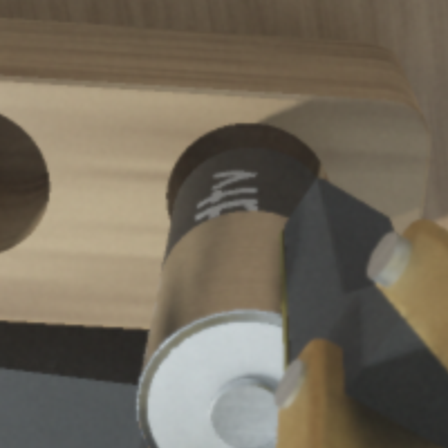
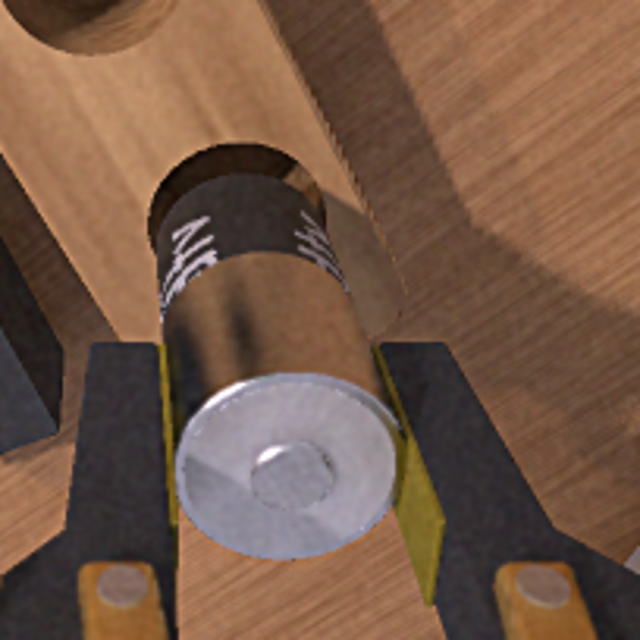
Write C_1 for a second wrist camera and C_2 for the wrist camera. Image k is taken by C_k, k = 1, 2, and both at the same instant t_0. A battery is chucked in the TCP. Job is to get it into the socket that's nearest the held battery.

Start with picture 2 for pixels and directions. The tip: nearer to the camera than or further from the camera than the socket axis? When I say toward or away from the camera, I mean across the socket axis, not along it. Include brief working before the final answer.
Picture 2: tip at (241, 249), socket at (236, 223)
Picture 1: tip at (252, 220), socket at (248, 199)
Let g be the gap along the axis, d the offset away from picture 2's camera, and s the offset to the right in picture 2
s ≈ -0.2 mm
In picture 2 it looks 4.0 mm out along the axis: 0.48 g + 0.88 d = 4.0
In picture 1 it looks 0.7 mm across the axis (right is positive): 0.96 d + 0.29 s = 0.7
Solving: g = 6.9 mm, d = 0.8 mm
So: Further
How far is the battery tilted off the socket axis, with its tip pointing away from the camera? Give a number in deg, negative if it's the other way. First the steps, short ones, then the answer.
If it were straight, the battery would be seen about 30° from end-on
It's seen about 30° from end-on
Its tail end leans 30 - 30 = 0°
So: 0
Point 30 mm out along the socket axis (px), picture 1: (245, 289)
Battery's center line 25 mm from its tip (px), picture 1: (250, 299)
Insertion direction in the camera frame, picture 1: [0.00, -0.29, 0.96]
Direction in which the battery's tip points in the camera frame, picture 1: [0.00, -0.29, 0.96]
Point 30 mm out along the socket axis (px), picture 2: (260, 330)
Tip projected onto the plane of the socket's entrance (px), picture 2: (236, 228)
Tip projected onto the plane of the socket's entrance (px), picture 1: (252, 202)
